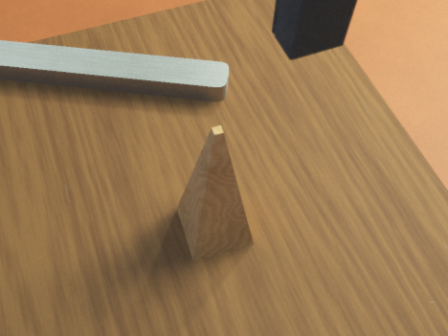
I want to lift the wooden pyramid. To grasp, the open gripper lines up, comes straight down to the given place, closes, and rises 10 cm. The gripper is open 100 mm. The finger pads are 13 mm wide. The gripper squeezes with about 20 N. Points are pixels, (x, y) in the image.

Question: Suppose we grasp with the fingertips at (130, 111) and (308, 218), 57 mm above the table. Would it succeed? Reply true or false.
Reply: true
